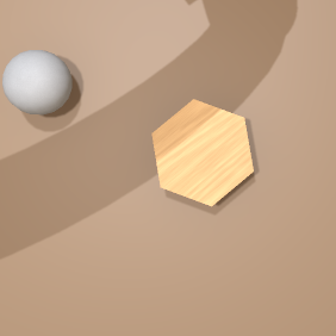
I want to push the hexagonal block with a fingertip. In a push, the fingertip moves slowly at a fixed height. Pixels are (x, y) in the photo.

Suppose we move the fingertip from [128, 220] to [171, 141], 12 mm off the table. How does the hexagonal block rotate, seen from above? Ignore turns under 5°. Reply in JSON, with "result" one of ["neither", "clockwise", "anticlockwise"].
{"result": "clockwise"}
